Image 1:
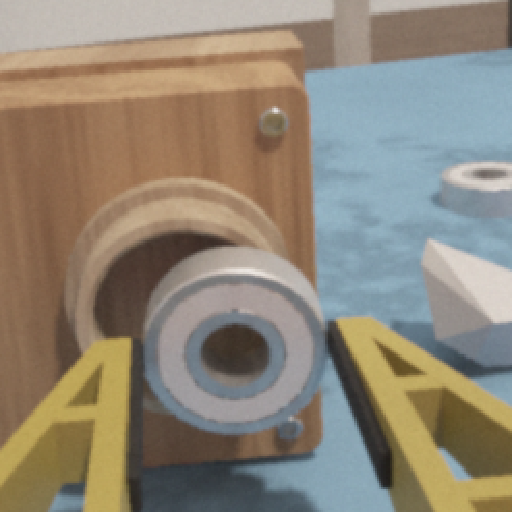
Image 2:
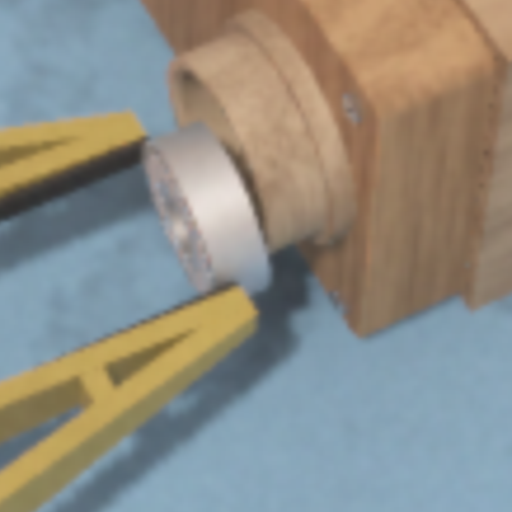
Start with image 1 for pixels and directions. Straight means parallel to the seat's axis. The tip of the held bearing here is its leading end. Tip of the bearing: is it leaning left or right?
Right.
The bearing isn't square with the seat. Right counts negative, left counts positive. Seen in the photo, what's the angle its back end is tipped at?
3°
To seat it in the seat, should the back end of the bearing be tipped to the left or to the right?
right
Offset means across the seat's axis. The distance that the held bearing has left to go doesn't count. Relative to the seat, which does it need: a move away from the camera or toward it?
toward
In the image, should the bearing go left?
Yes
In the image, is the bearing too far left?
No
